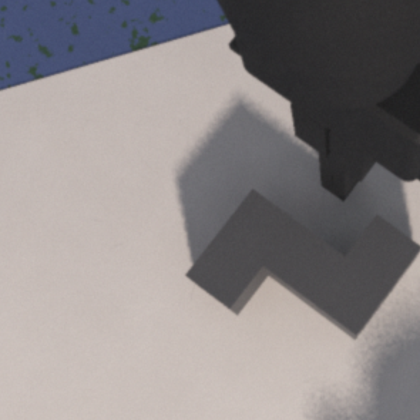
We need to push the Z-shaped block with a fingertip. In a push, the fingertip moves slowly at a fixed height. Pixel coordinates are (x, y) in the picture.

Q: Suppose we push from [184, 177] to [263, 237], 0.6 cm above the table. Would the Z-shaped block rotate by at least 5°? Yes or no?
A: No
